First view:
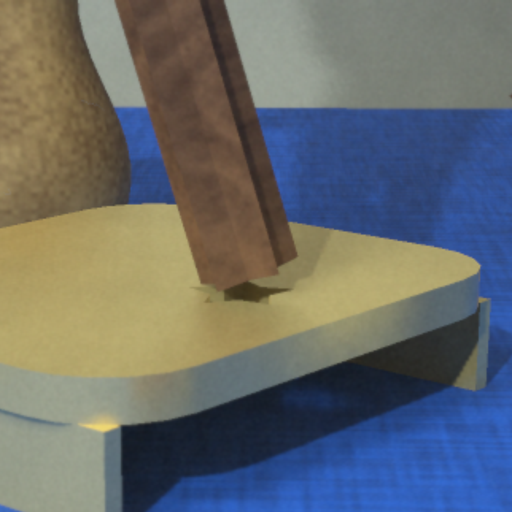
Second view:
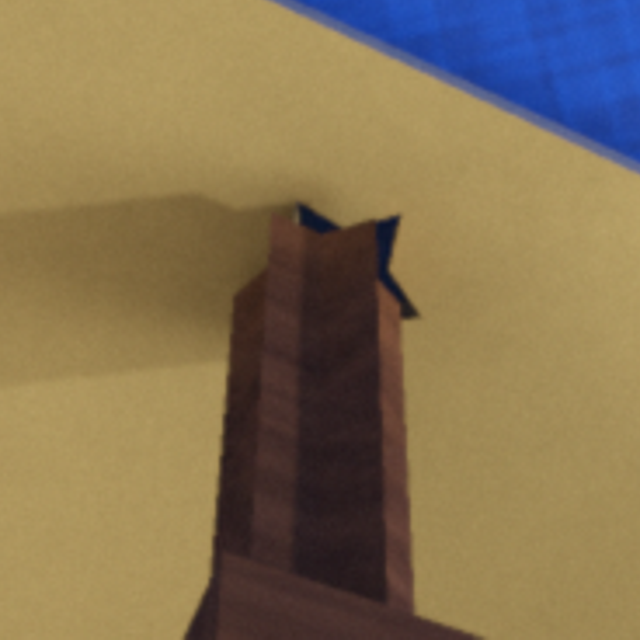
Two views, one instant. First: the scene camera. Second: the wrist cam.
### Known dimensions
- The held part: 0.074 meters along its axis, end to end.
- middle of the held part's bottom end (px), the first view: (249, 274)
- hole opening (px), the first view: (240, 292)
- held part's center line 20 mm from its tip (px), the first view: (209, 141)
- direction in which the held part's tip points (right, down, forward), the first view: [0.29, 0.91, 0.29]
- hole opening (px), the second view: (339, 278)
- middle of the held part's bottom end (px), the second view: (318, 276)
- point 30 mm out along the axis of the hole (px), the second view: (321, 387)
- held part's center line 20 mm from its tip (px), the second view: (316, 414)
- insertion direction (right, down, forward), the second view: [0.05, -0.05, 1.00]
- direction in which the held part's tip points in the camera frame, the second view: [0.00, -0.33, 0.94]
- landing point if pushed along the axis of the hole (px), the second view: (320, 269)
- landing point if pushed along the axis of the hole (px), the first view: (248, 290)
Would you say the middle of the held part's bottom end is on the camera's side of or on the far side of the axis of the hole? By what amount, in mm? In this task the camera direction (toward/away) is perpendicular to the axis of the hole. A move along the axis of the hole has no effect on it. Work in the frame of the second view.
0.5 mm to the camera's side
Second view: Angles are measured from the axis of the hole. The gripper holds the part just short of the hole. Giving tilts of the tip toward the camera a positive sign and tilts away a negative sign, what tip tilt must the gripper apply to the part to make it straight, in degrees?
-16°
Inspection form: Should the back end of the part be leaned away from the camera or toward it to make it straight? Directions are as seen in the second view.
The back end should be leaned 16° toward the camera.
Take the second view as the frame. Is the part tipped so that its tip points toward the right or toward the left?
Its tip points toward the left.
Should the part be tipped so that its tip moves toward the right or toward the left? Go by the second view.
Its tip should move toward the right.
